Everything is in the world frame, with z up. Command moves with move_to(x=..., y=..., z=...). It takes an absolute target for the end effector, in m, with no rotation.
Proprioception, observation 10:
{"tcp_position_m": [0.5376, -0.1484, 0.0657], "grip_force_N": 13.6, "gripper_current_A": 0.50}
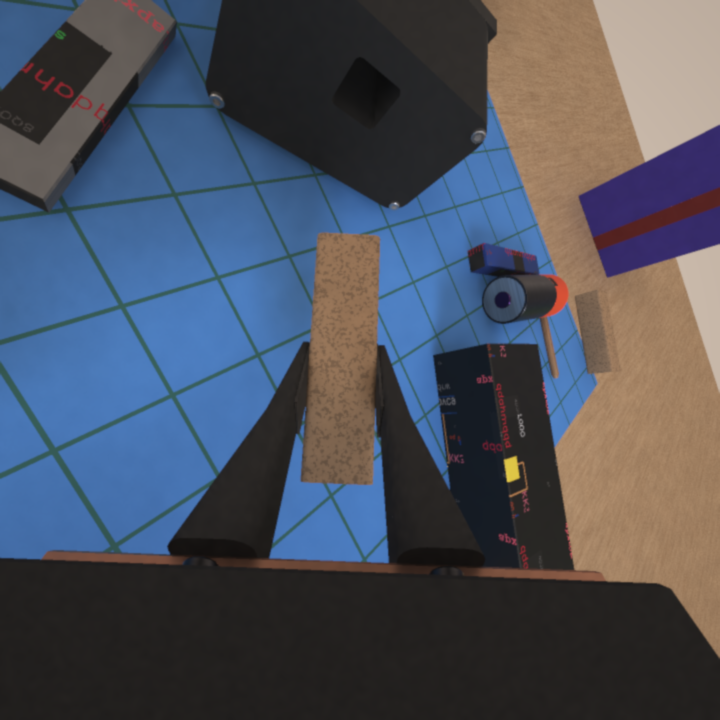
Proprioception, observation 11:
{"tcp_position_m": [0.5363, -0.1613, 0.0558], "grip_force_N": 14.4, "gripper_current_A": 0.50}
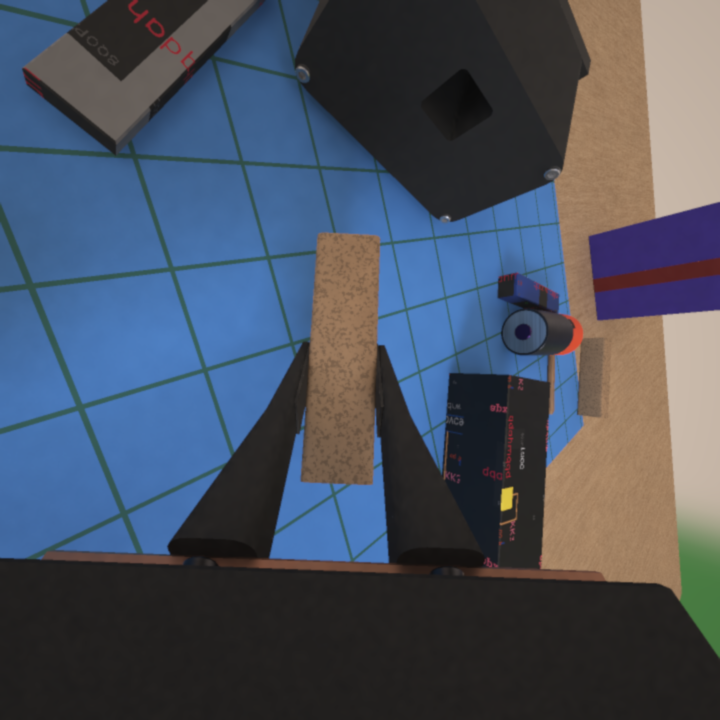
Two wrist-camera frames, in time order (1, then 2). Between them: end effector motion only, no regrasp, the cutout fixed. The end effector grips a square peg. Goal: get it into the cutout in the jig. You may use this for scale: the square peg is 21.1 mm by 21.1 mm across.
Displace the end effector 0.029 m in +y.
move_to(x=0.5363, y=-0.1323, z=0.0558)
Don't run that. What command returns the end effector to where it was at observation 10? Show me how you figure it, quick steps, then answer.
Now at [0.5363, -0.1613, 0.0558]
Move by [0.0013, 0.0129, 0.0099]
x: 0.5363 + 0.0013 = 0.5376
y: -0.1613 + 0.0129 = -0.1484
z: 0.0558 + 0.0099 = 0.0657
So: move_to(x=0.5376, y=-0.1484, z=0.0657)
